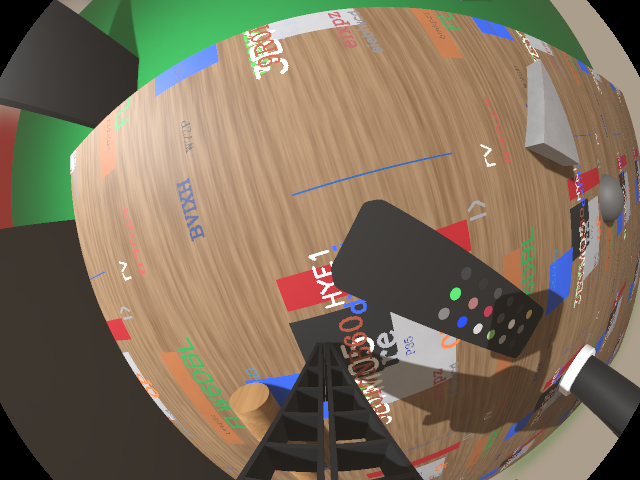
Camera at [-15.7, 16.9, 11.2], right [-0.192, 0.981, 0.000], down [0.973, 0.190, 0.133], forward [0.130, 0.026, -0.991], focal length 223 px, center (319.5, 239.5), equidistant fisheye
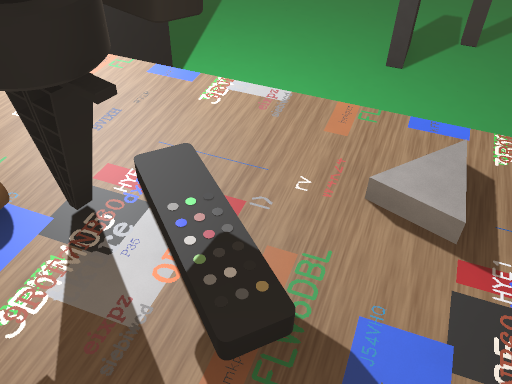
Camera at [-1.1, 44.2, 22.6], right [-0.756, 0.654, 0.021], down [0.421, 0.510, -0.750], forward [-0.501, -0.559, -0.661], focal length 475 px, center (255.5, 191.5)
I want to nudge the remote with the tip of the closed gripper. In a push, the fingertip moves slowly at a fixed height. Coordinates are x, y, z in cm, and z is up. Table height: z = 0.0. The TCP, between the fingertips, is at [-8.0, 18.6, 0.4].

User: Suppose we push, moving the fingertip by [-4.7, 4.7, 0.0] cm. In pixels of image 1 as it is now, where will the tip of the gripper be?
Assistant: [424, 289]

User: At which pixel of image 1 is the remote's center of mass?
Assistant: [468, 299]

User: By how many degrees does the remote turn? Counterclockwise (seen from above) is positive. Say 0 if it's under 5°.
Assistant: -15

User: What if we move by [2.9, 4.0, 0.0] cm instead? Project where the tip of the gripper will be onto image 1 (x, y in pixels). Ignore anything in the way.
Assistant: [374, 390]
